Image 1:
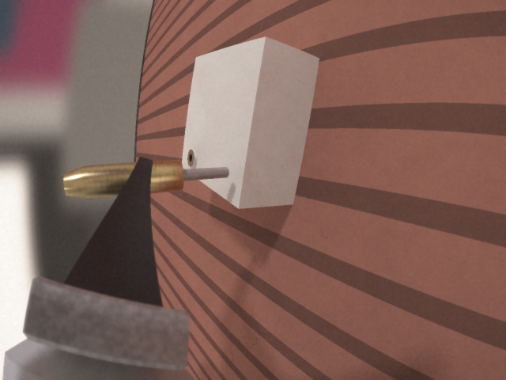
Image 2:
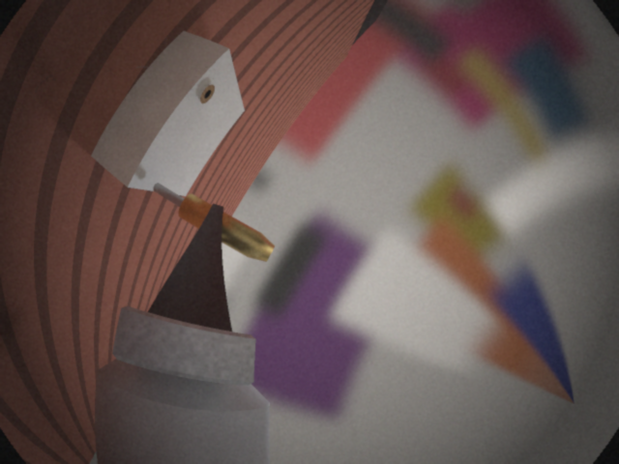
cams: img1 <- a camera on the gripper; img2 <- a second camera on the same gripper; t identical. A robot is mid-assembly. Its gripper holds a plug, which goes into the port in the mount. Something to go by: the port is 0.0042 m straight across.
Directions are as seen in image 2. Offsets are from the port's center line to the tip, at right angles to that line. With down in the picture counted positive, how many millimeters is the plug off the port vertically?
43.8 mm

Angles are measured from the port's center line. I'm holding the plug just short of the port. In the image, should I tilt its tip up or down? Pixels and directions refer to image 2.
Up

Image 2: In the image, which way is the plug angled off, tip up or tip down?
Tip down

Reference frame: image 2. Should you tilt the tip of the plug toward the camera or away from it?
toward

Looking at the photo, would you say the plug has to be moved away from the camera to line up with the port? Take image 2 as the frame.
No

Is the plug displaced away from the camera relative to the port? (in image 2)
Yes
